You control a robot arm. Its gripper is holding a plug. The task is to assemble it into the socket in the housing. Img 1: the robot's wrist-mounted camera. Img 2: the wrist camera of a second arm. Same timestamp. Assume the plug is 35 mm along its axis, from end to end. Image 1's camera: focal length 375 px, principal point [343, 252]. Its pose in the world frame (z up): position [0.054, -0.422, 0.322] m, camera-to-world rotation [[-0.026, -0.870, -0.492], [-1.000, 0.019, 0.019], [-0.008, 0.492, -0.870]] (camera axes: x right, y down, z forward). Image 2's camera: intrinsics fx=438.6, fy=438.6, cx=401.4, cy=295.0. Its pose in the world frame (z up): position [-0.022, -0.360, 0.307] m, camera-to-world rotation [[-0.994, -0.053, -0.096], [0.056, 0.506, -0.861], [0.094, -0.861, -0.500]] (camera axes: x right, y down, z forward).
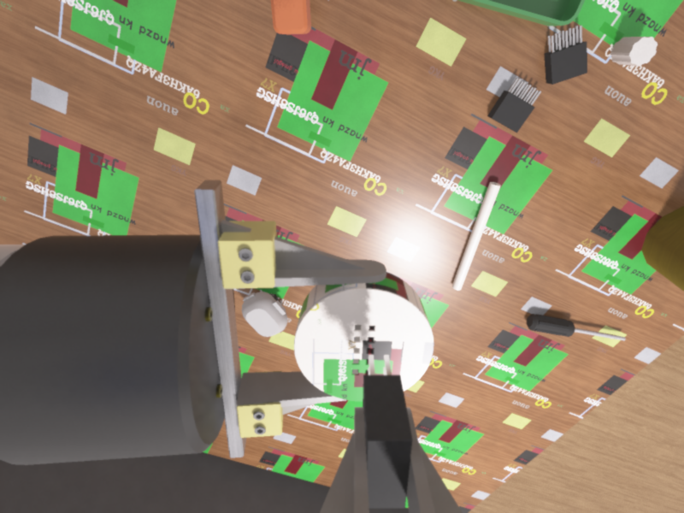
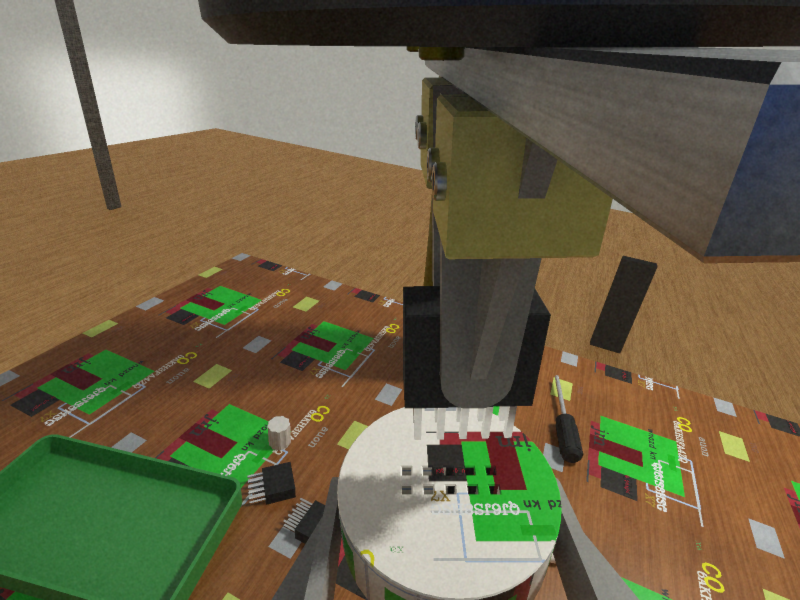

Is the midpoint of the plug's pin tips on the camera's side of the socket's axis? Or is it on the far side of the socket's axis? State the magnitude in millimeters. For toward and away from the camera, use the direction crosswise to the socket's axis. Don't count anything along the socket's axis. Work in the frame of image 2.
4.8 mm to the far side
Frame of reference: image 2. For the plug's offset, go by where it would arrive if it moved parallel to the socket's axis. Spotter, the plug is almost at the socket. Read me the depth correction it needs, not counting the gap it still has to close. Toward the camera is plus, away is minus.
+4.8 mm
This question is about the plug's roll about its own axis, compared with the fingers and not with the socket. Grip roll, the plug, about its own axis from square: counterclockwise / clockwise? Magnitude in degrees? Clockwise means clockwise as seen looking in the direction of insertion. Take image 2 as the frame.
0 degrees
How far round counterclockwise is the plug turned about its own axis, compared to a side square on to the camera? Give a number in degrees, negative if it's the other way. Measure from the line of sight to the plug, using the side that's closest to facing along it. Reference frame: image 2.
12
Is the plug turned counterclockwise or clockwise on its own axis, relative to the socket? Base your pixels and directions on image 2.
Counterclockwise
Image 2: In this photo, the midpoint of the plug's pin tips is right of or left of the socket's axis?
Right
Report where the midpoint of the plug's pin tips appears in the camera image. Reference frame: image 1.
[377, 380]
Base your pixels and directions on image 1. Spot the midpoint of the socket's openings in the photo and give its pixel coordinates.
[363, 350]
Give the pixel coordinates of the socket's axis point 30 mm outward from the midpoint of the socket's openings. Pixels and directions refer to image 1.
[367, 416]
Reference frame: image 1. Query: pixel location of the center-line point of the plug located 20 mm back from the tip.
[382, 429]
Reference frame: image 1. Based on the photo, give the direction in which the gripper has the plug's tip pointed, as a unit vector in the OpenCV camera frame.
[0.01, -0.41, 0.91]
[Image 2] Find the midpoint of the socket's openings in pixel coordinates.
[449, 479]
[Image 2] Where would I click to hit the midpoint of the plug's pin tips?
[460, 427]
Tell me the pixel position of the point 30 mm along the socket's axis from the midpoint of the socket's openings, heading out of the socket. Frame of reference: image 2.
[457, 382]
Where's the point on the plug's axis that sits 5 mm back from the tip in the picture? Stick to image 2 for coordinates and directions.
[462, 411]
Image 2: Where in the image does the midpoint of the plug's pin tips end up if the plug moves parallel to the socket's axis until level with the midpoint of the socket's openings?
[457, 463]
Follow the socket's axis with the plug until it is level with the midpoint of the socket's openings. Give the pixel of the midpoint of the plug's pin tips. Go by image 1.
[375, 356]
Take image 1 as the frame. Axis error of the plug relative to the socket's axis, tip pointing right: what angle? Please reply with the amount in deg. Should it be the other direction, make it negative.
0
